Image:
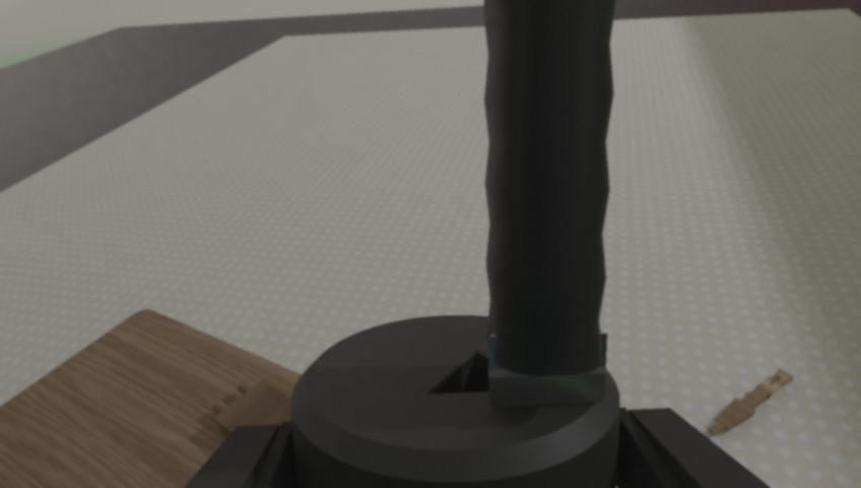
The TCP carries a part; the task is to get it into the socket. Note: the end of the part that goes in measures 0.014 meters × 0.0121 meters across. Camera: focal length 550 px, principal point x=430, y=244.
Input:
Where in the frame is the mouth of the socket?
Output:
x=483, y=375

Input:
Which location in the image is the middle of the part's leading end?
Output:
x=540, y=389

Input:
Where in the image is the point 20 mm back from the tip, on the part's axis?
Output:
x=542, y=237

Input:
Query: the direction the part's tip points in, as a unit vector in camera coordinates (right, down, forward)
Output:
[0.03, 0.97, 0.22]

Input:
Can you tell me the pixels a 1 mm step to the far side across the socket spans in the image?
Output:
3.4

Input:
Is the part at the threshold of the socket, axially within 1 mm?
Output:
yes

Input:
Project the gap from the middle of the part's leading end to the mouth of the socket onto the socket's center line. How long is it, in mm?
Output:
0.1 mm

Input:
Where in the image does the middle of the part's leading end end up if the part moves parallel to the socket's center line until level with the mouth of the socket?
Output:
x=540, y=390

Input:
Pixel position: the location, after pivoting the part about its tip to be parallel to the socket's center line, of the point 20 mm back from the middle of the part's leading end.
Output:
x=542, y=237

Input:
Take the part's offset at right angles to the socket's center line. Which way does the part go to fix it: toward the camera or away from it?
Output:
Away from the camera, 3.6 mm.

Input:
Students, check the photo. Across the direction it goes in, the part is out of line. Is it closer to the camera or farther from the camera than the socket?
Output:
Closer

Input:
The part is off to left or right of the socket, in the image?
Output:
Right

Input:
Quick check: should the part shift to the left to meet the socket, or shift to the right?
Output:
It should shift to the left.

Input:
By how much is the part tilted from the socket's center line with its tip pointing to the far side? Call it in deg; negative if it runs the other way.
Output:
0

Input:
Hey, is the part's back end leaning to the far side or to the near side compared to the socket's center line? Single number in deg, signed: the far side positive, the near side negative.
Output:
0
